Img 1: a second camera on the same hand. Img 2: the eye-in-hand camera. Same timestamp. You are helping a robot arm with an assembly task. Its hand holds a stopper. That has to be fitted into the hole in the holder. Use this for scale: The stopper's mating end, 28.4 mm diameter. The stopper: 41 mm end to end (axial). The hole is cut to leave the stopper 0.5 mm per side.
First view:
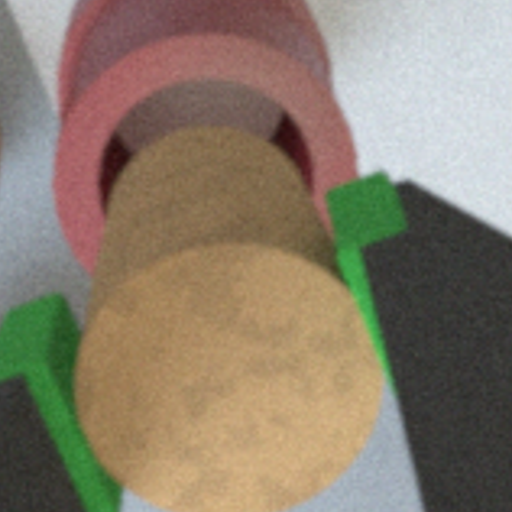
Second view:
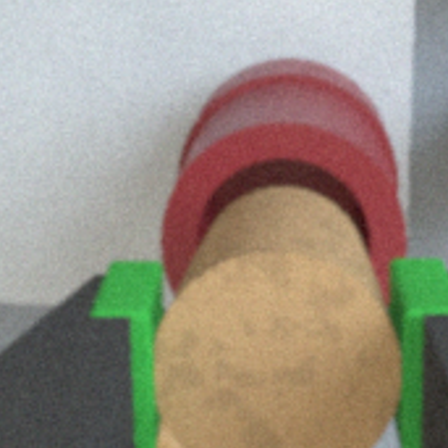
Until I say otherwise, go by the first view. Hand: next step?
It's lined up and straight, so guide it straight in.
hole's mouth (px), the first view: [206, 182]
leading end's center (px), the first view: [210, 222]
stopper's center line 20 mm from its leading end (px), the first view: [218, 291]
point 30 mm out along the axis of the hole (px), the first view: [217, 276]
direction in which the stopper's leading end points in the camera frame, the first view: [-0.05, -0.26, 0.97]
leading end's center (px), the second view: [283, 267]
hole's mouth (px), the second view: [283, 244]
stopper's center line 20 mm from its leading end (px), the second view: [280, 311]
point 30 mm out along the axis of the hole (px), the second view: [279, 305]
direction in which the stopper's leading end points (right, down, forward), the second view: [0.04, -0.16, 0.99]
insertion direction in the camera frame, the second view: [0.04, -0.16, 0.99]
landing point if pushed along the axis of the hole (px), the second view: [284, 242]
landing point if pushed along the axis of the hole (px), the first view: [205, 184]
